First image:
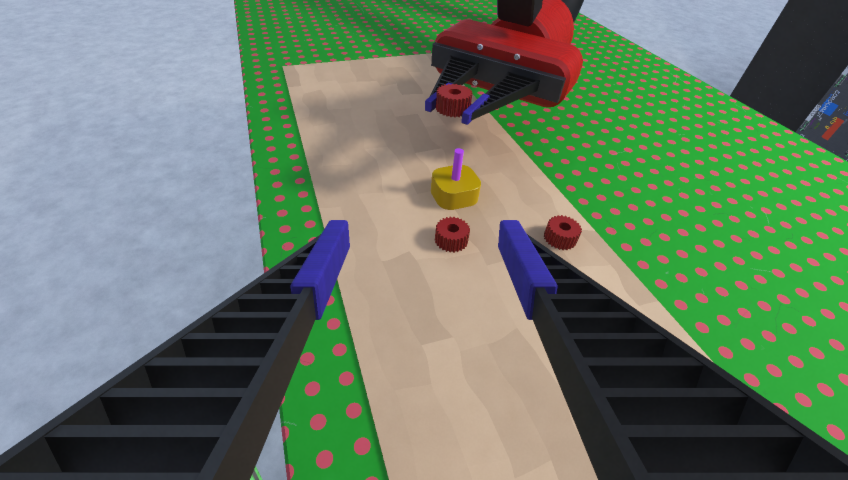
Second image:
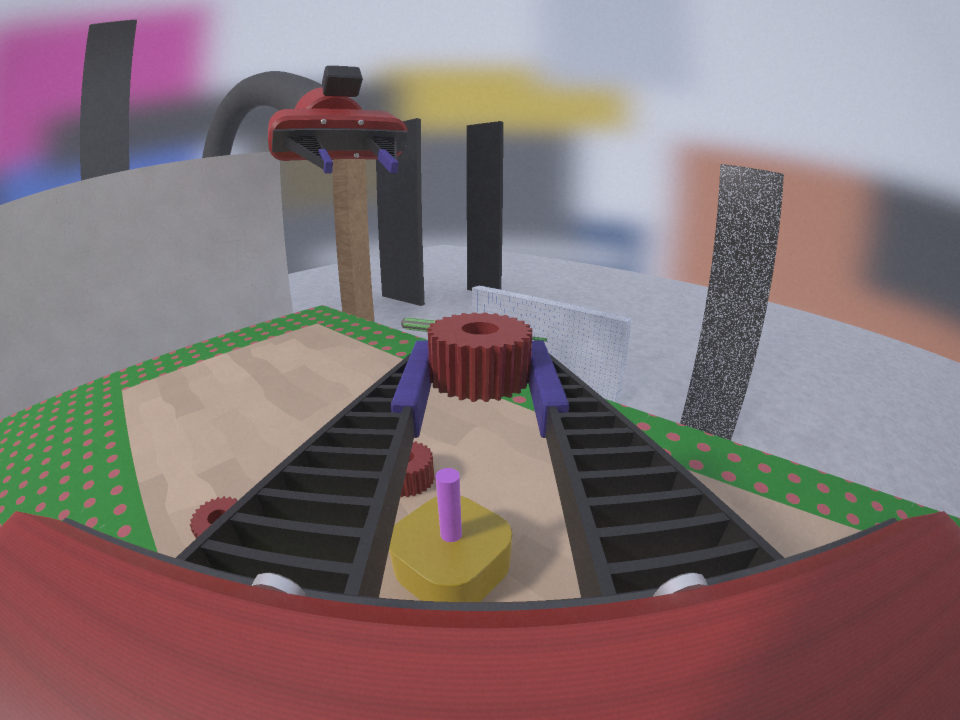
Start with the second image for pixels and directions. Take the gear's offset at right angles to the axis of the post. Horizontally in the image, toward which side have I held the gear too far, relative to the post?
The right.
